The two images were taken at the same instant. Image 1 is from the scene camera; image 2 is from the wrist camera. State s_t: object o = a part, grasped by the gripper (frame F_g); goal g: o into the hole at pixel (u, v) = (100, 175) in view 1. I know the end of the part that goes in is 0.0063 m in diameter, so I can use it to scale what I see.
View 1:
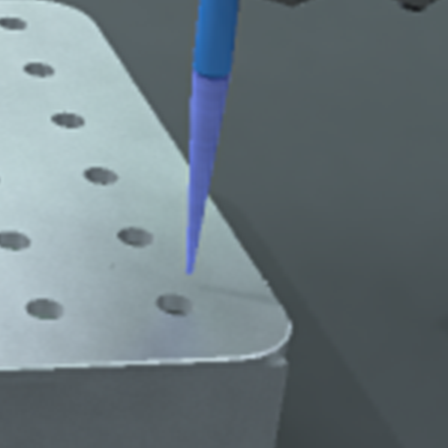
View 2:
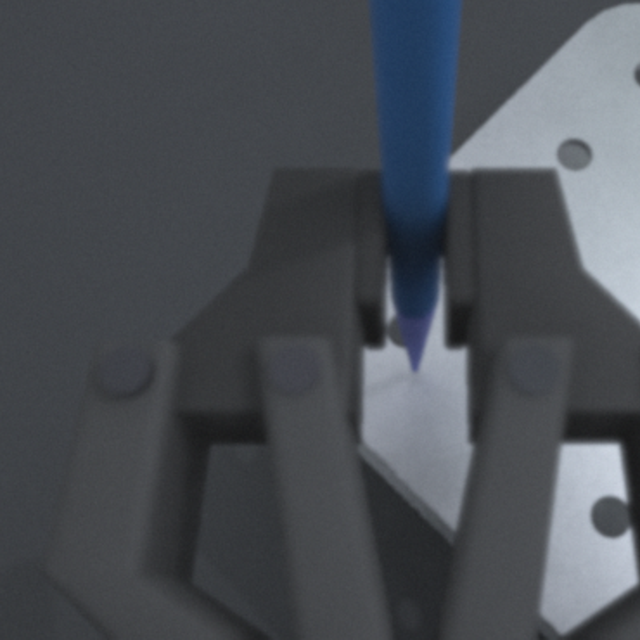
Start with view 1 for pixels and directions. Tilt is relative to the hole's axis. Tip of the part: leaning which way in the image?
Right
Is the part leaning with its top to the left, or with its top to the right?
Top to the left
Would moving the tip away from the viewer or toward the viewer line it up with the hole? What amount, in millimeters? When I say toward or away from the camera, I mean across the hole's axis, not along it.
35 mm away
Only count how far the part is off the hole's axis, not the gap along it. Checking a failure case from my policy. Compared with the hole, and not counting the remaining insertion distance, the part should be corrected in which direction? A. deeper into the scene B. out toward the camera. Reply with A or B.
A
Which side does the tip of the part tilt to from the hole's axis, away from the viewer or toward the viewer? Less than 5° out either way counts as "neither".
neither
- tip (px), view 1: (189, 272)
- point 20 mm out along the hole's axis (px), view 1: (113, 80)
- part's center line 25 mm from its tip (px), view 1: (203, 143)
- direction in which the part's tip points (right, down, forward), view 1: [-0.06, 0.93, 0.36]
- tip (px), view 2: (415, 368)
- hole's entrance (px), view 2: (611, 516)
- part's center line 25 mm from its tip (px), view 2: (415, 325)
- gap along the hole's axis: 2 mm
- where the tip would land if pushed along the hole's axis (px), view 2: (415, 371)
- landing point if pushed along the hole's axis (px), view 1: (187, 284)
